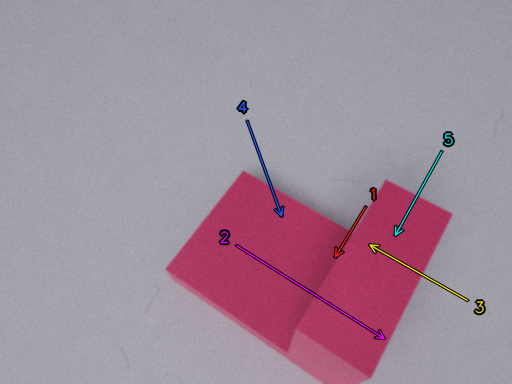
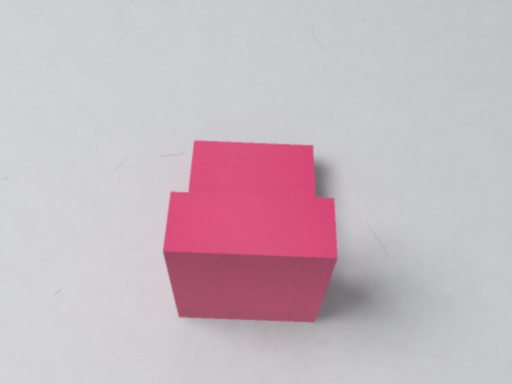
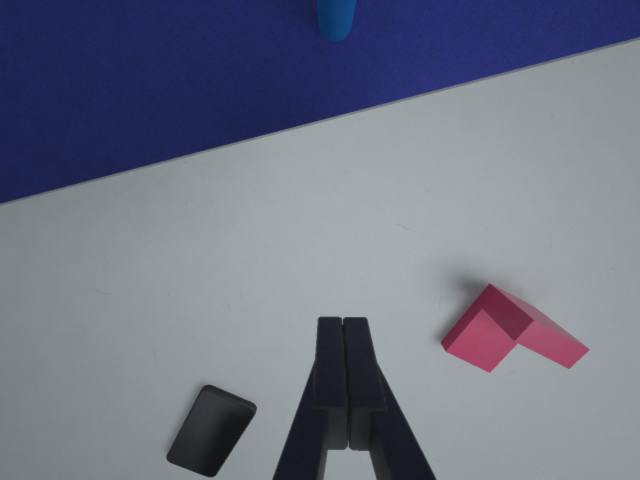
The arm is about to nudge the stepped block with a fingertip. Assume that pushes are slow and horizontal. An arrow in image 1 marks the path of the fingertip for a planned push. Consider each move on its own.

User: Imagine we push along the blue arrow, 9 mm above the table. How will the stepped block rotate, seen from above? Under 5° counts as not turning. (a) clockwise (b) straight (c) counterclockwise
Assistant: c

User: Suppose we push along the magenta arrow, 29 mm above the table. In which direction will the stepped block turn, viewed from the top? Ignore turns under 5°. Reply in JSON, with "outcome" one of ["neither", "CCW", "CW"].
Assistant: {"outcome": "CCW"}

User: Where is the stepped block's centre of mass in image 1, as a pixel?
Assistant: [319, 279]

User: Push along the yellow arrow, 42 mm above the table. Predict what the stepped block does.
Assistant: It slides, and turns counterclockwise by about 30° (seen from above).
